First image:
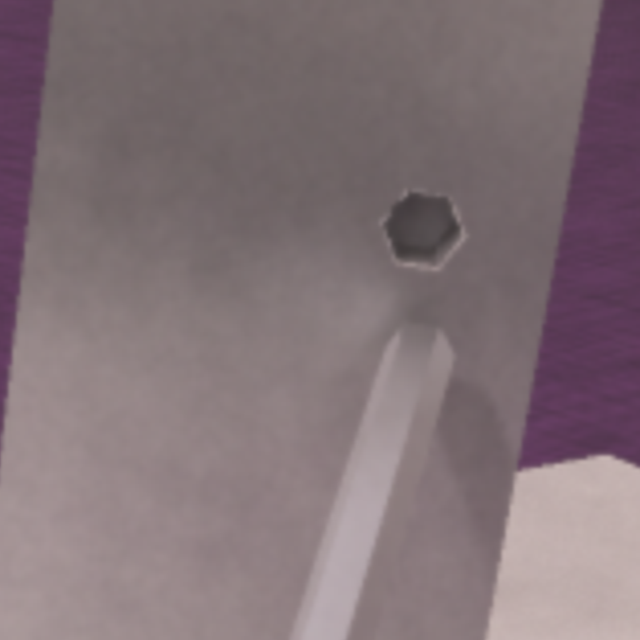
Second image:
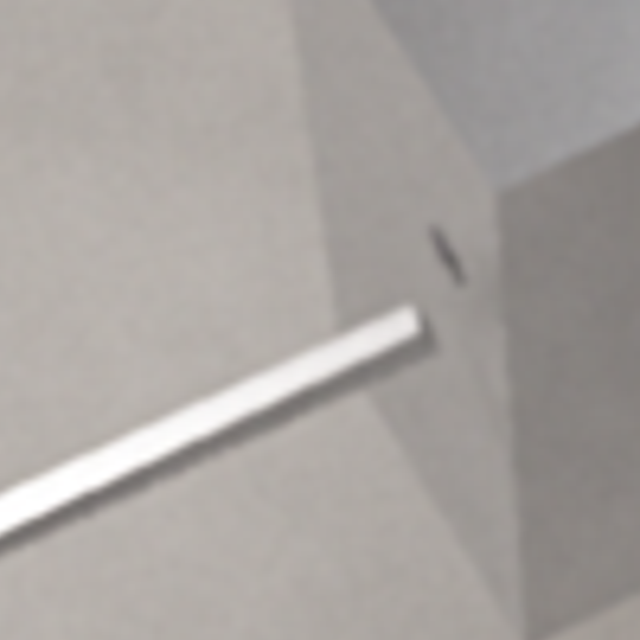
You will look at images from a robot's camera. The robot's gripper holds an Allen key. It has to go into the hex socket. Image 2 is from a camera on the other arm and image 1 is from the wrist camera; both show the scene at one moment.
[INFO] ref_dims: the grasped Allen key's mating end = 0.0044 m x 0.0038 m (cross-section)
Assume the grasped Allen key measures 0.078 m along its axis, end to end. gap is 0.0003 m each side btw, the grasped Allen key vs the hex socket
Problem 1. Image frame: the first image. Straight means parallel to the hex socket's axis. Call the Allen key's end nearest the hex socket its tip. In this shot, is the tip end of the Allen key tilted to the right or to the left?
It's tilted to the right.
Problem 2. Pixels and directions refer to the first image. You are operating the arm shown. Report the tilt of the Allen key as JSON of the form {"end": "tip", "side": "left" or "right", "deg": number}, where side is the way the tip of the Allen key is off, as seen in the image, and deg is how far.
{"end": "tip", "side": "right", "deg": 13}
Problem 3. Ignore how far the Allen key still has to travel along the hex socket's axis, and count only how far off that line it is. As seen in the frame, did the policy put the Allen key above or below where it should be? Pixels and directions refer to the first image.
Below
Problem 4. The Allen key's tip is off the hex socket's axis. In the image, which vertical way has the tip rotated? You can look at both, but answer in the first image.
Up
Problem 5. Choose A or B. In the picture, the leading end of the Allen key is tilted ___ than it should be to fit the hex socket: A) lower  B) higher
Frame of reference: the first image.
B
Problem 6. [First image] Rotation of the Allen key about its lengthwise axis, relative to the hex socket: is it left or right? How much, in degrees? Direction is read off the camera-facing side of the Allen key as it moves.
Left, 6°
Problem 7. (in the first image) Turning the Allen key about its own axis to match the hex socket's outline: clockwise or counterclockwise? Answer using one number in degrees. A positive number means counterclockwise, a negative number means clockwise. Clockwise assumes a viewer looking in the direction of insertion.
-6
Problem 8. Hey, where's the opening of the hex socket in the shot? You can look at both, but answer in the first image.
(423, 230)
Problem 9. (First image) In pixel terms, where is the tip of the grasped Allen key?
(421, 348)
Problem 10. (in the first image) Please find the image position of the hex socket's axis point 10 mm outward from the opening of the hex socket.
(435, 266)
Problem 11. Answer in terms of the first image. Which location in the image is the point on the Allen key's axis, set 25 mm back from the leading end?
(349, 581)
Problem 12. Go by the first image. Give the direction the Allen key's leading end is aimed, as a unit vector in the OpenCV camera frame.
[0.15, -0.55, 0.82]
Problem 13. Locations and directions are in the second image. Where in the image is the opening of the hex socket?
(447, 257)
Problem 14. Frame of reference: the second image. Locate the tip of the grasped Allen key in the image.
(427, 328)
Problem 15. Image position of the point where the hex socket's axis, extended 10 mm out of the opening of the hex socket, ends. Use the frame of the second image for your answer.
(325, 317)
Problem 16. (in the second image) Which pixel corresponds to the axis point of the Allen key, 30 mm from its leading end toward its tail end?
(68, 497)
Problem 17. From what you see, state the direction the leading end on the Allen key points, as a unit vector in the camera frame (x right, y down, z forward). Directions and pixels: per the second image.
[0.90, -0.41, -0.13]
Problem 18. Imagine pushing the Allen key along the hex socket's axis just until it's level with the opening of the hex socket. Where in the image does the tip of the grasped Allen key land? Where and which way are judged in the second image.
(457, 313)
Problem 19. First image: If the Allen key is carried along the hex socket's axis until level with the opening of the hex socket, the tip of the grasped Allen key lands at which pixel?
(418, 338)
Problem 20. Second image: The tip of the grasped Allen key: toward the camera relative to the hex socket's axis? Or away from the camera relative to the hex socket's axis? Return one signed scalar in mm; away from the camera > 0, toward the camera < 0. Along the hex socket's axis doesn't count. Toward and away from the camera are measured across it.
6
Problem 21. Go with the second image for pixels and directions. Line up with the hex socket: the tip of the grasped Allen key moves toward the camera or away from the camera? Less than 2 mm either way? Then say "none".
Toward
